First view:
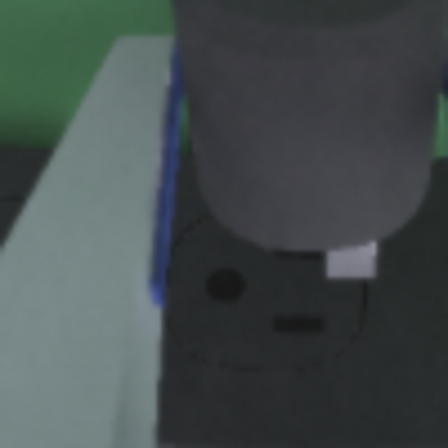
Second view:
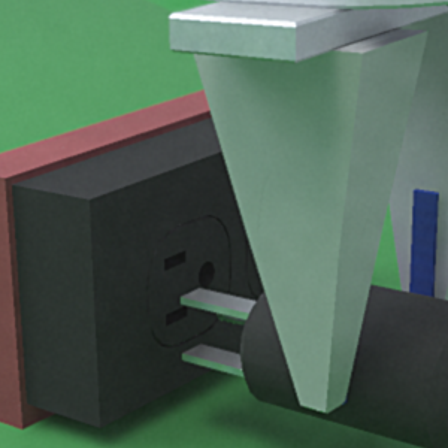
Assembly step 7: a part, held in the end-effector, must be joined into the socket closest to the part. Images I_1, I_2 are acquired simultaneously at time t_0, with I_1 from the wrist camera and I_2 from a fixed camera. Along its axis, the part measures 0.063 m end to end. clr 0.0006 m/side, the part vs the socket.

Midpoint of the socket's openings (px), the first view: (265, 286)
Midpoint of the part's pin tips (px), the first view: (313, 236)
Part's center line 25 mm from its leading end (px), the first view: (313, 146)
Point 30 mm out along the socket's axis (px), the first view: (257, 188)
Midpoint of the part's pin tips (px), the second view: (204, 316)
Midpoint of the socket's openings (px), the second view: (190, 281)
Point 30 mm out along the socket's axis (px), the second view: (306, 308)
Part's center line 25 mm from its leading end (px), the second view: (304, 341)
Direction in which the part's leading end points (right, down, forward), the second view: [-0.71, -0.23, 0.67]
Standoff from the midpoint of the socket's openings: 9.2 mm
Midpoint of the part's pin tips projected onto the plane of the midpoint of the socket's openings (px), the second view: (170, 308)
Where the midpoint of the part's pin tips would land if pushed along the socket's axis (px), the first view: (313, 264)
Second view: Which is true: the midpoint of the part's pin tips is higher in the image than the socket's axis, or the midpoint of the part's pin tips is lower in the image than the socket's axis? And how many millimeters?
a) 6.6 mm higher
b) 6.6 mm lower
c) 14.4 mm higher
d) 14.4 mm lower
b
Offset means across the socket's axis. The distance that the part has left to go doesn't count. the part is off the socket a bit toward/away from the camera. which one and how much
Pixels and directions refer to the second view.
toward, 4.8 mm
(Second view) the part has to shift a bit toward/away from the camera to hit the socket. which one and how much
away, 4.8 mm
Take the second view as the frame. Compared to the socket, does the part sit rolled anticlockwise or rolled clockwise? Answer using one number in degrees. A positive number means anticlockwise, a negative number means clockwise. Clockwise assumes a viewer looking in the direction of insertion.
0
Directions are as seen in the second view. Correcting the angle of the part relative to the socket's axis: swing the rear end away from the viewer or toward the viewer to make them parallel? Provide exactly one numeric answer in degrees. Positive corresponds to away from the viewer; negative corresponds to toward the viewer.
0
